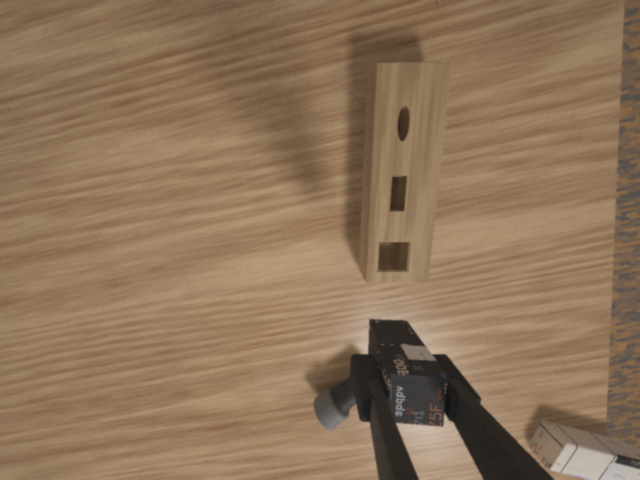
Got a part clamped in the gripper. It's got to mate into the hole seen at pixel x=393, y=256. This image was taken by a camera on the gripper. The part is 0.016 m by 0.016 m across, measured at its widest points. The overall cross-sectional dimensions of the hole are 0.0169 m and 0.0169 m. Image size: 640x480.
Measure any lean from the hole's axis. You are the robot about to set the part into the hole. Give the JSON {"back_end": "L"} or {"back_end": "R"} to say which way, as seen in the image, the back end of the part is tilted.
{"back_end": "L"}
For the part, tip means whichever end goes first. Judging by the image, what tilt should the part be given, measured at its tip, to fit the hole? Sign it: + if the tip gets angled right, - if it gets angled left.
-4°
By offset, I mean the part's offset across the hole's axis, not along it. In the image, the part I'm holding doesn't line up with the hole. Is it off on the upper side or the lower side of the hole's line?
lower
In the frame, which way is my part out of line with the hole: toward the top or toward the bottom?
bottom
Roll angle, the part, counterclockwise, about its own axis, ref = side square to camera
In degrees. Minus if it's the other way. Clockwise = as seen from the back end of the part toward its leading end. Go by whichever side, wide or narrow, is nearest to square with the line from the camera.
-26
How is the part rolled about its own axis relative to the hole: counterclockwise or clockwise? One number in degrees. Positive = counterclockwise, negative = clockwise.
0
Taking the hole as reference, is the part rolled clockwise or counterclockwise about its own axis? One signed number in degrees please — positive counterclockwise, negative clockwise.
0
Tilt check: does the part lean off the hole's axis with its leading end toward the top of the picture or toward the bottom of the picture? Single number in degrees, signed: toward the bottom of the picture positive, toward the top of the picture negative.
7
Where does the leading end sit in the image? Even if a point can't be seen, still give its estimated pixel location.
[386, 336]
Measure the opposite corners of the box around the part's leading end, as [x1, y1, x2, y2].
[368, 319, 405, 353]
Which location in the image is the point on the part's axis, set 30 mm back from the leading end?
[409, 385]
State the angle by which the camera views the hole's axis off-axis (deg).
24 deg
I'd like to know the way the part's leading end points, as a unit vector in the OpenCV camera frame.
[0.09, -0.09, 0.99]
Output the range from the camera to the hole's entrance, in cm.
14.4 cm
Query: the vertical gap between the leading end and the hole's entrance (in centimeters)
3.91 cm
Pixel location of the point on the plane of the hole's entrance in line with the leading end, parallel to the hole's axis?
[367, 296]
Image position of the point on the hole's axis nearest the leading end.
[425, 282]
